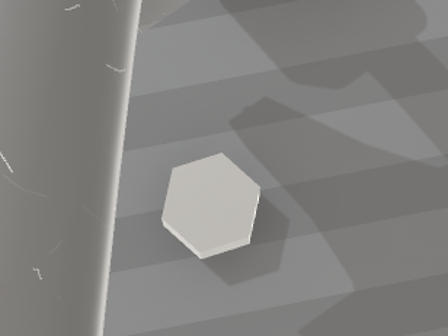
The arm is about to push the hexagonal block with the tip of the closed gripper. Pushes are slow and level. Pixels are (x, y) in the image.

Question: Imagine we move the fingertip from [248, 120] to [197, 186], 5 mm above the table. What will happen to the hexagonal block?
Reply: It slides, and turns counterclockwise by about 35° (seen from above).
